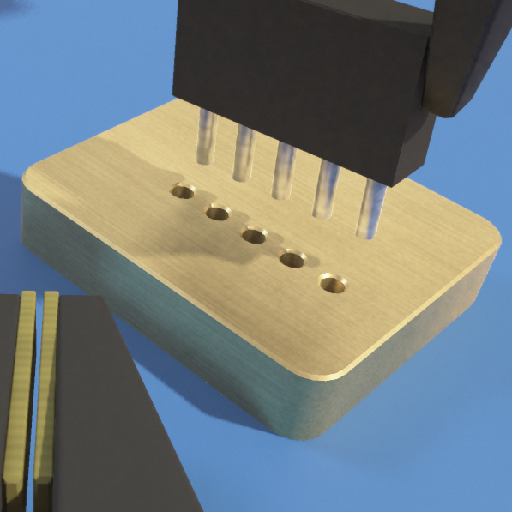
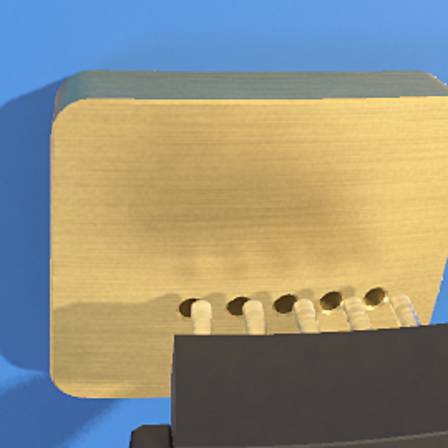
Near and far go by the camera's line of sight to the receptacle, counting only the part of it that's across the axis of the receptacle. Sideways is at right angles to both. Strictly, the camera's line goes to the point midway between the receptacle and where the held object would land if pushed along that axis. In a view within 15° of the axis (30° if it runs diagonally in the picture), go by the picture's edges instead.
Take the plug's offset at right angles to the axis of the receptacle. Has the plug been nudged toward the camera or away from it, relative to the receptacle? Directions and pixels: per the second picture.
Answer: Toward it

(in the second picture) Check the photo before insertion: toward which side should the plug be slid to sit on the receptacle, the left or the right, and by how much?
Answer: The left, 2 mm

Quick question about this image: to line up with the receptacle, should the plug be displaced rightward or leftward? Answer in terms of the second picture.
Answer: It should be displaced leftward.

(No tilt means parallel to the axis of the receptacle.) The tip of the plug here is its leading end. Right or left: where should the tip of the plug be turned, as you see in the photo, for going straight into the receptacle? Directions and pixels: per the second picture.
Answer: left
